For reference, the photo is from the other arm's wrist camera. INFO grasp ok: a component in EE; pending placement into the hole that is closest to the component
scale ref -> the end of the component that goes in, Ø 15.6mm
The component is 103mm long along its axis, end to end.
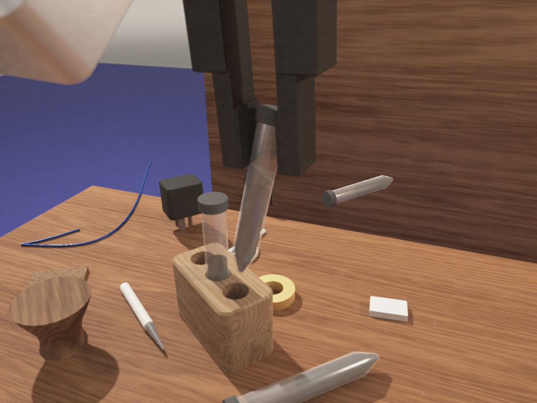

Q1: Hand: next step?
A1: Swing the component's top 12.2° to the left, pivoting on its tip. Shift the component 3.8 mm to the left and 2.2 mm away from the viewer. Then guide it straight in.

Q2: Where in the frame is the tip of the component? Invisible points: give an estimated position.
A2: (240, 271)

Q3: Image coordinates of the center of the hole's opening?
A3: (235, 291)

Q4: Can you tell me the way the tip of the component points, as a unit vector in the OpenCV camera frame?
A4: [-0.20, 0.89, 0.40]

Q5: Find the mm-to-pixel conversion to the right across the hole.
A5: 1.6

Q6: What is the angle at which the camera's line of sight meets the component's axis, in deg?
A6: 56.7°

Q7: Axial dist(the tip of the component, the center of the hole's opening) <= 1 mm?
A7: no

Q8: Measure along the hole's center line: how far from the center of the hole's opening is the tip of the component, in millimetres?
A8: 16.4 mm

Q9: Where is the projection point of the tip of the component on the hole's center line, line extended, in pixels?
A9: (234, 269)

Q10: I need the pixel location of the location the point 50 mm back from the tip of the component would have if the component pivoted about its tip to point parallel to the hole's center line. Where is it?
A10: (237, 199)
